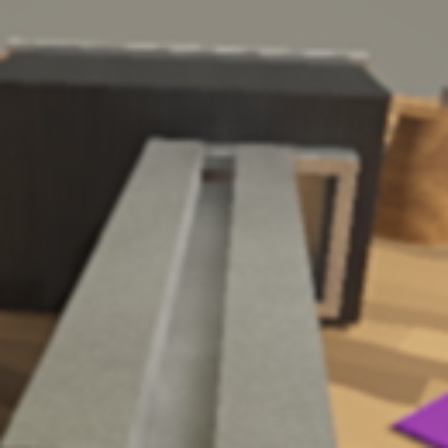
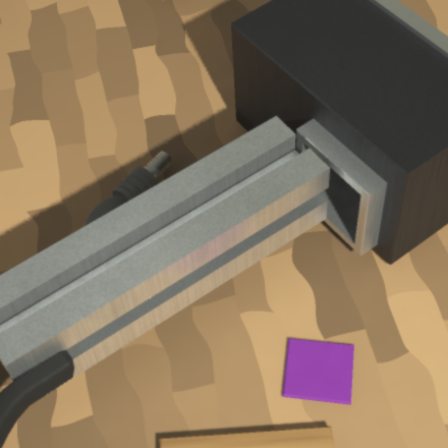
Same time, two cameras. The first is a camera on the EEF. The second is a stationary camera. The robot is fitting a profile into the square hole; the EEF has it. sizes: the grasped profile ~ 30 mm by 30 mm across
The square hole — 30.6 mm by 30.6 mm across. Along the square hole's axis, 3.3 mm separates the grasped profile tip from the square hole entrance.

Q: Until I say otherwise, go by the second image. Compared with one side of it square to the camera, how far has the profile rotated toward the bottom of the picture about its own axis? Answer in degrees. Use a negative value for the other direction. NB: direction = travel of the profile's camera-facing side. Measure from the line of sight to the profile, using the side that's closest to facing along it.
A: -31.3
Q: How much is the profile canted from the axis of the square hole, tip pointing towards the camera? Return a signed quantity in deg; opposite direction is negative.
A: 1.2
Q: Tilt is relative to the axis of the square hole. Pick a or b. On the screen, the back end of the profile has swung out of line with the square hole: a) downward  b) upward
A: b
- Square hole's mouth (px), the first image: (265, 238)
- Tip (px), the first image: (216, 212)
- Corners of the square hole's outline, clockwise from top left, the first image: (201, 168), (339, 173), (324, 303), (197, 298)
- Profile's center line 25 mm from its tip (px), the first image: (211, 249)
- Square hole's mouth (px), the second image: (328, 193)
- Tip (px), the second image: (301, 167)
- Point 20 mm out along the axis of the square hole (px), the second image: (286, 222)
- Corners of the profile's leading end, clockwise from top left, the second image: (276, 115), (329, 167), (326, 218), (276, 167)
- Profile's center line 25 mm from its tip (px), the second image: (245, 201)
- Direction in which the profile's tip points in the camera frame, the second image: [0.83, -0.49, 0.28]
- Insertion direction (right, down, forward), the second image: [0.81, -0.51, 0.31]
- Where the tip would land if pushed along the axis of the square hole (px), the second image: (308, 163)
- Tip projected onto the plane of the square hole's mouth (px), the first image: (216, 208)
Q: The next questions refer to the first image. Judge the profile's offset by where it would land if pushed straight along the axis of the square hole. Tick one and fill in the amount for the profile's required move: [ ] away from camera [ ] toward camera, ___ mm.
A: Away from camera, 8.1 mm
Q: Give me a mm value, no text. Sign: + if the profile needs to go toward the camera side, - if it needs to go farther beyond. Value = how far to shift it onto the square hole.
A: -8.1
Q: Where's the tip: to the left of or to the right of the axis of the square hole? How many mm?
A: Left, 10.6 mm
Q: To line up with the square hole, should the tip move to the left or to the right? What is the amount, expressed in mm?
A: Right, 10.6 mm
